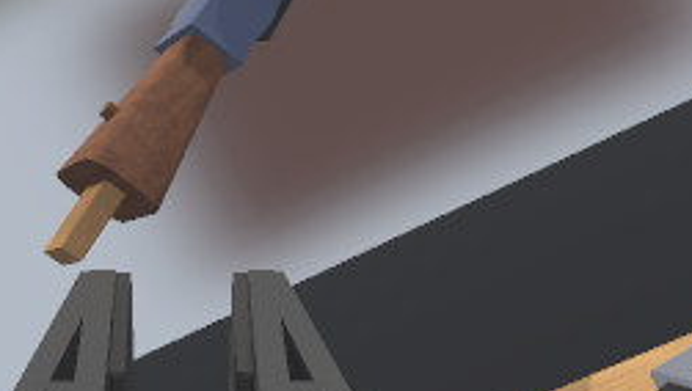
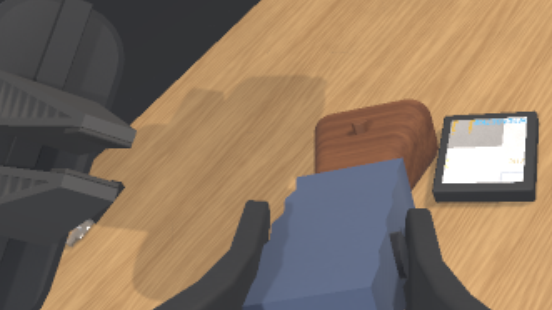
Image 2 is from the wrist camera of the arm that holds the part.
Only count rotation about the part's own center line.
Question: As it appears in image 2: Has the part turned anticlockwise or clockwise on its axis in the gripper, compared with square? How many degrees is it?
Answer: anticlockwise, 17°

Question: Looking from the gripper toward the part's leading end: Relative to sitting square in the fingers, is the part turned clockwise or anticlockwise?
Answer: anticlockwise

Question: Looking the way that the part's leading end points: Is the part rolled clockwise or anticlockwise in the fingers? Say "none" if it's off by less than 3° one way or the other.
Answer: anticlockwise

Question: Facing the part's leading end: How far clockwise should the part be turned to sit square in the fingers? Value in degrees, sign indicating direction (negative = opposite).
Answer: -17
